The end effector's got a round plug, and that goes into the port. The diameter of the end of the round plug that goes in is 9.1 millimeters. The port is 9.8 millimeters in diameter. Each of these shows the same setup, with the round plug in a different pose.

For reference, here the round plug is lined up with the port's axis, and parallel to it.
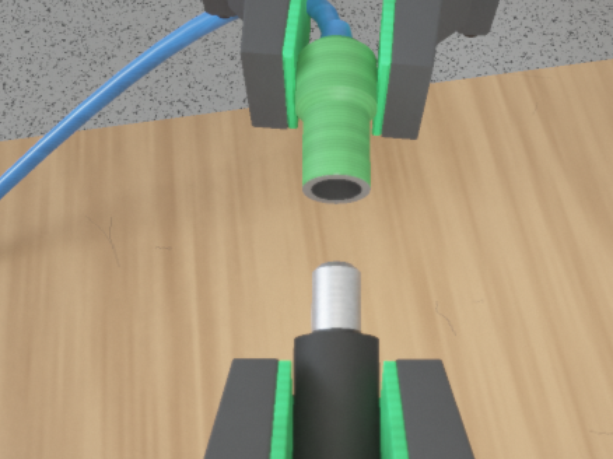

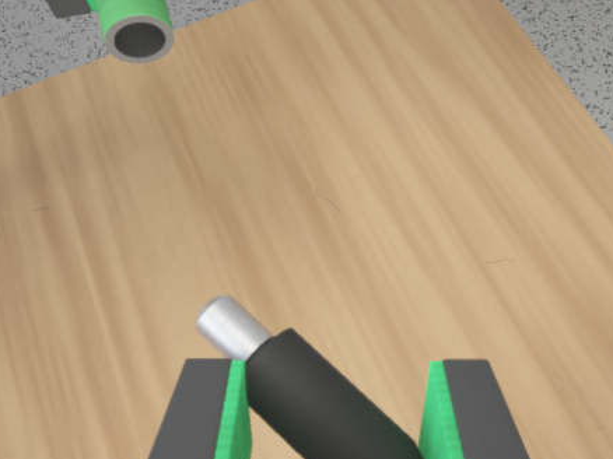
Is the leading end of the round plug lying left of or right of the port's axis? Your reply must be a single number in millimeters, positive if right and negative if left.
1

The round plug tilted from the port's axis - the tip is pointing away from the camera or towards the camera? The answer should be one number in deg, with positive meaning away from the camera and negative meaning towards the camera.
5
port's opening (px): (140, 40)

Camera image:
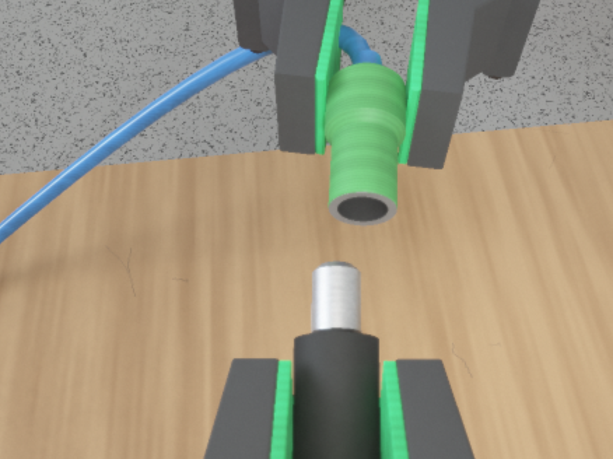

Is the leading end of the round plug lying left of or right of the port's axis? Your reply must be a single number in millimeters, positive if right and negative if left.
-5

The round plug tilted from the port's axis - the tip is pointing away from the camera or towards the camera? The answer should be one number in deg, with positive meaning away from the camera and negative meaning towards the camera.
-6
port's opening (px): (362, 209)
